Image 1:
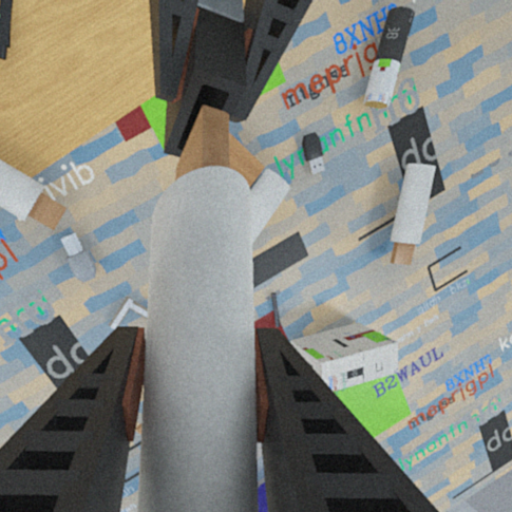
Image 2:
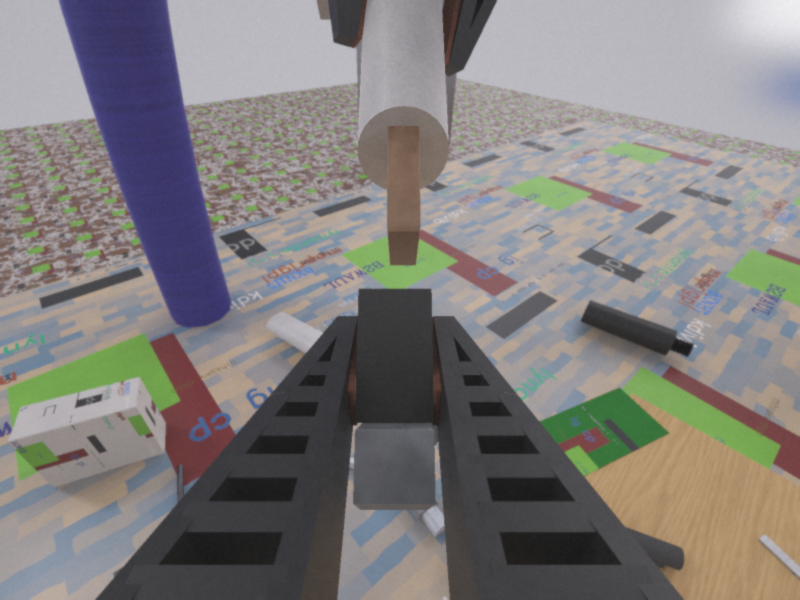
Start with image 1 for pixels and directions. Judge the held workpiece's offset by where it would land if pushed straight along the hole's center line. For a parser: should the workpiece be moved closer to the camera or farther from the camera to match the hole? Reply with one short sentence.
It should be moved farther from the camera.

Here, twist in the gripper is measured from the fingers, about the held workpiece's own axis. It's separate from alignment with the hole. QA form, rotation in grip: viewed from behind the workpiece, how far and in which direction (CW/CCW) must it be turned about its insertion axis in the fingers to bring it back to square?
20° CCW
